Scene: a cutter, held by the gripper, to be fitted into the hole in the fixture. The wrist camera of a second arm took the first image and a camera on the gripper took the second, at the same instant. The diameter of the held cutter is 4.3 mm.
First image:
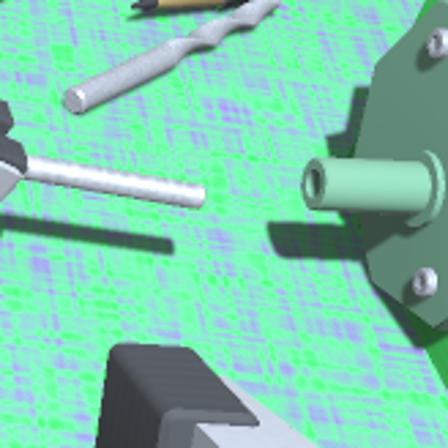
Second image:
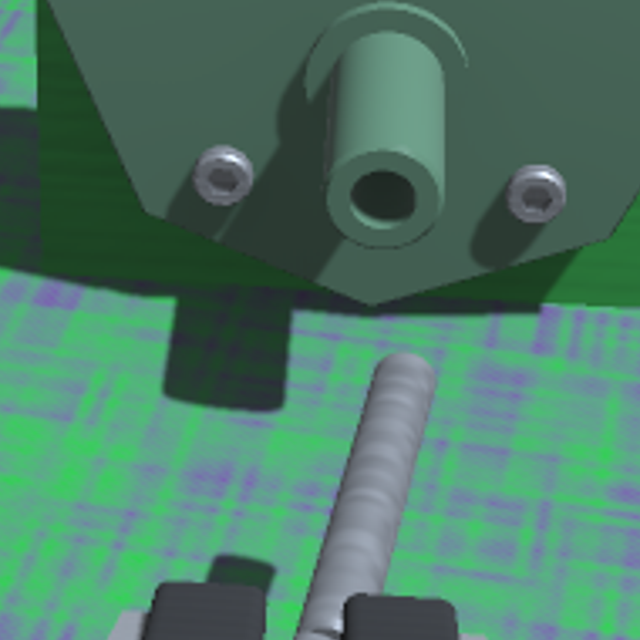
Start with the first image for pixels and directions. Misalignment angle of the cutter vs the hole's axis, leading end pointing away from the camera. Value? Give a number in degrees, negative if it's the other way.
-4

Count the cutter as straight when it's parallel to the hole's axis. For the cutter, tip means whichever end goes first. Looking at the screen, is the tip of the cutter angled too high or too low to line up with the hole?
Too low

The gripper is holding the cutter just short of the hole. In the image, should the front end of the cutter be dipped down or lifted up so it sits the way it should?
up

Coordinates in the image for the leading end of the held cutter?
(202, 197)

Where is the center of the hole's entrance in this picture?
(313, 183)

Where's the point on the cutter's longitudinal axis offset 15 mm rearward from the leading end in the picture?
(114, 182)

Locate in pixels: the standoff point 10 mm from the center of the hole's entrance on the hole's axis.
(256, 181)

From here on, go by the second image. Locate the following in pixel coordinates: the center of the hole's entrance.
(383, 199)

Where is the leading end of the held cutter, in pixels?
(405, 376)

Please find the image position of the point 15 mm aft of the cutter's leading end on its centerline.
(371, 498)

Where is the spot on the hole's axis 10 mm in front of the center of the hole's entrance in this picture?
(380, 271)

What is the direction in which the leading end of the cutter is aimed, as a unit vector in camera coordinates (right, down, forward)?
[0.19, -0.55, 0.81]

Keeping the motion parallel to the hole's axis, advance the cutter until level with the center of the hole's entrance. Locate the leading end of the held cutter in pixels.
(408, 229)

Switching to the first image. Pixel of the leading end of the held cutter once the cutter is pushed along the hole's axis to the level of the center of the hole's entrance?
(312, 202)
